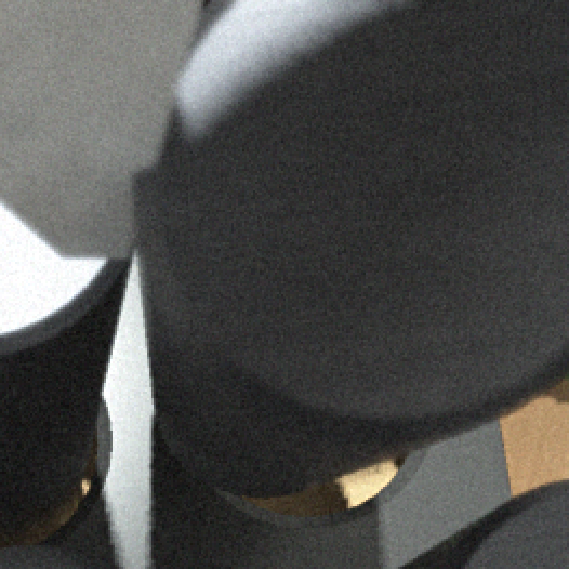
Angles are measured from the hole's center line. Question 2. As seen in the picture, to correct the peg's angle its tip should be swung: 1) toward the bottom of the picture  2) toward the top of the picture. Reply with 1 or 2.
1
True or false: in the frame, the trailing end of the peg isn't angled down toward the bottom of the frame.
False
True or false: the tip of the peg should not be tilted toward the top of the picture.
True
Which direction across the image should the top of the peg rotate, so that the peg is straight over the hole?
Right
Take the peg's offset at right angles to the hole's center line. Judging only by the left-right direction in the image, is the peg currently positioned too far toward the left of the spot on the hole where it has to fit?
Yes
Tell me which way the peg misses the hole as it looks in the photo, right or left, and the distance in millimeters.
Left, 7.5 millimeters
